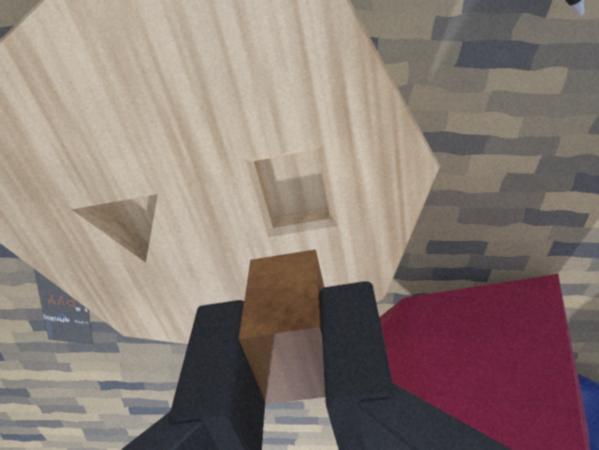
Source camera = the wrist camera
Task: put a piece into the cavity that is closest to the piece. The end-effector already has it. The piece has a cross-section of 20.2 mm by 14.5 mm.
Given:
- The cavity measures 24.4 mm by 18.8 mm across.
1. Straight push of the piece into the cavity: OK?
Yes. It's lined up and straight, so guide it straight in.

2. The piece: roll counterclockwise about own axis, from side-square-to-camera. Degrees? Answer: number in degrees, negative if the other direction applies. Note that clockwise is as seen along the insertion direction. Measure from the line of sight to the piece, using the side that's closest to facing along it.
13
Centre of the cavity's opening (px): (293, 194)
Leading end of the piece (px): (292, 288)
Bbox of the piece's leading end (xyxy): [250, 249, 330, 322]
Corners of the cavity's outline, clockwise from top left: (253, 164), (317, 152), (331, 222), (272, 231)
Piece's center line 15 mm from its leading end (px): (291, 339)
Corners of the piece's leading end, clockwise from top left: (250, 259), (315, 249), (330, 314), (271, 322)
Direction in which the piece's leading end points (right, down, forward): [0.00, -0.57, 0.82]
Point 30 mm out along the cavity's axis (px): (292, 257)
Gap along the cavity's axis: 3.98 cm
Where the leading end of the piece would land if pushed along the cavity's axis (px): (294, 197)
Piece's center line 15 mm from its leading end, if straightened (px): (291, 339)
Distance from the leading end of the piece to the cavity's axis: 0.09 cm
